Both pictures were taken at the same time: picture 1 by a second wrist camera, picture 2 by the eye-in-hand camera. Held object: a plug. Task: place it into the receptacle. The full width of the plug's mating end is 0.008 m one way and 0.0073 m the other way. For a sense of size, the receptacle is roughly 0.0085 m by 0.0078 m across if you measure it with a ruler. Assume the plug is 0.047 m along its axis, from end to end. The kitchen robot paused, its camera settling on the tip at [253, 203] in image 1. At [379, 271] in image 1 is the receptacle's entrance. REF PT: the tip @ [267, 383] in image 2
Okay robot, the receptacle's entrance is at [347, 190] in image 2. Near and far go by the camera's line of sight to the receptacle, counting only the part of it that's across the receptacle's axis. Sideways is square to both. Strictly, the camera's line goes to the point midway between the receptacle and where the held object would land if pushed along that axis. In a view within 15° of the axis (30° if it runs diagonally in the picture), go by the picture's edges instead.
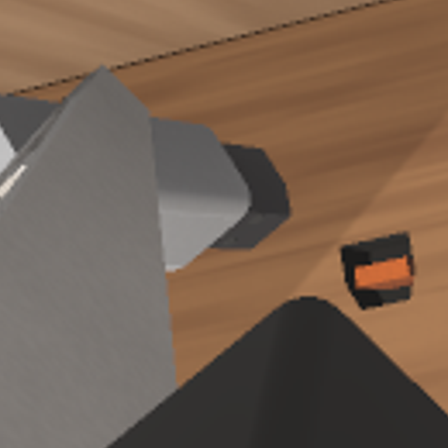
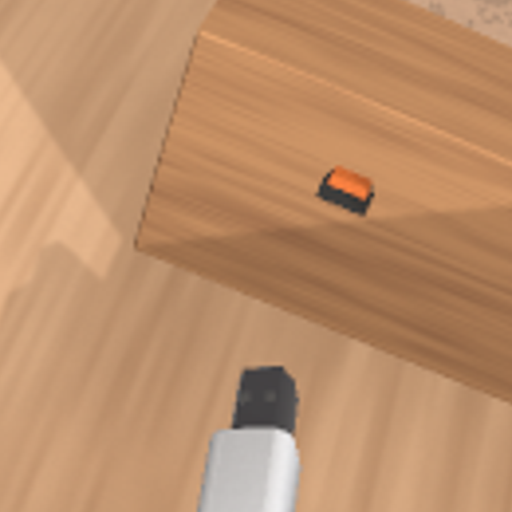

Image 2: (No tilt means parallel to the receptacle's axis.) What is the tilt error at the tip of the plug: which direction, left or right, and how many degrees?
Left, 9°

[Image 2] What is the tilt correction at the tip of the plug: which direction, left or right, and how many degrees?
Right, 9°

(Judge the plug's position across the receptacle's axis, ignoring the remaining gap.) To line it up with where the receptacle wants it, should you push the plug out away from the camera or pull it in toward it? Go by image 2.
Pull in

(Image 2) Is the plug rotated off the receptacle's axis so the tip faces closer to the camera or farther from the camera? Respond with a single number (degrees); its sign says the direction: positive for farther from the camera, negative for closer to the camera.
-1

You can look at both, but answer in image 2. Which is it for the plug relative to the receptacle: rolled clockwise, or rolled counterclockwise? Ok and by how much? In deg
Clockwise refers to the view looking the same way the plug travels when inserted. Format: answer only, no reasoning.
24 deg counterclockwise

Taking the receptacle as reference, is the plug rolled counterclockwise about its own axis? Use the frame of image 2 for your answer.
yes

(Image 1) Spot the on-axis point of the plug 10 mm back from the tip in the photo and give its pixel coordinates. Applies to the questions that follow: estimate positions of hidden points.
[200, 198]

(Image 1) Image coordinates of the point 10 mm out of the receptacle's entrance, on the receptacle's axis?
[353, 268]

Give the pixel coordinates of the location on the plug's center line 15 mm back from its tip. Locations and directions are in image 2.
[253, 468]

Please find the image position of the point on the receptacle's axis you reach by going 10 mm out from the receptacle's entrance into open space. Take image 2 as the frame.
[330, 229]

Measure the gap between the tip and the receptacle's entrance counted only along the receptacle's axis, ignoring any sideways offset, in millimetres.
39.1

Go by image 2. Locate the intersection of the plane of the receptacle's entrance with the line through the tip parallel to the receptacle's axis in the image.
[337, 212]

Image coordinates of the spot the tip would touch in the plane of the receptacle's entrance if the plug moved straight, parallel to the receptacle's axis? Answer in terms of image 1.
[371, 227]

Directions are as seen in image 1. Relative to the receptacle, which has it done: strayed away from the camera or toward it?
away

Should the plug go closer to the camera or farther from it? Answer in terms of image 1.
Closer
